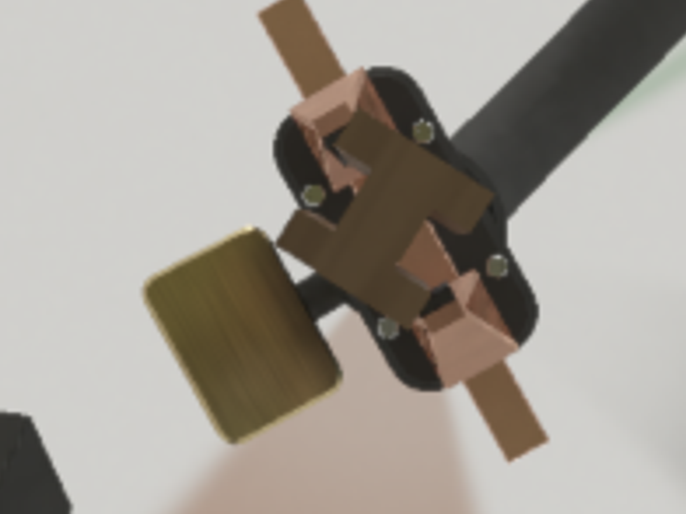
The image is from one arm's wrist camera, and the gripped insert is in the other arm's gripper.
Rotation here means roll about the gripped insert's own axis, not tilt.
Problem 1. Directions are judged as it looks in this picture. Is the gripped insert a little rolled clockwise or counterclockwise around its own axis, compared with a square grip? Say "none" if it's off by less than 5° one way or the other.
Counterclockwise
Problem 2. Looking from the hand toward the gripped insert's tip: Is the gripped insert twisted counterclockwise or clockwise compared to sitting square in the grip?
Clockwise
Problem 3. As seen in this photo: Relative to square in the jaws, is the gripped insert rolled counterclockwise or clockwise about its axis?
Counterclockwise
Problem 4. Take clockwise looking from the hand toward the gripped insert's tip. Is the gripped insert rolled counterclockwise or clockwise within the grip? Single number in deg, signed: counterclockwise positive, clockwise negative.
-28
